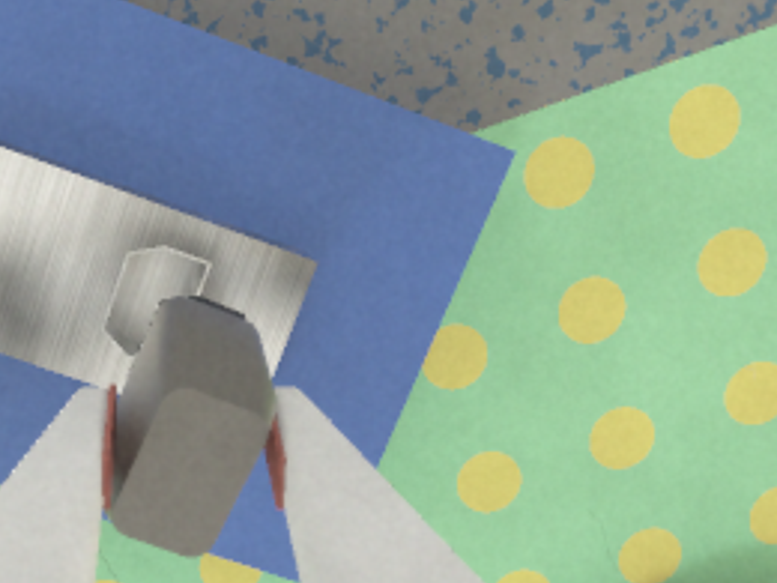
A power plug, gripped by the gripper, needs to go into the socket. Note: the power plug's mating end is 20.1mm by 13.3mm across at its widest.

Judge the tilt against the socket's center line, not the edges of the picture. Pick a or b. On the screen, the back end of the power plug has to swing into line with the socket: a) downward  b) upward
b
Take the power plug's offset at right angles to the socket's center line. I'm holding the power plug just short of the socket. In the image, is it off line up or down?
down
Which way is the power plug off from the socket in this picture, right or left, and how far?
Right, 4.3 mm
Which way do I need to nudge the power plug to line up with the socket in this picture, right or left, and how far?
Left, 4.3 mm
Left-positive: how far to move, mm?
4.3 mm
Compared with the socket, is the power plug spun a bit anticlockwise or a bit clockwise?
clockwise
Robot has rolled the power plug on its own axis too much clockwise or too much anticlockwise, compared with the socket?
clockwise
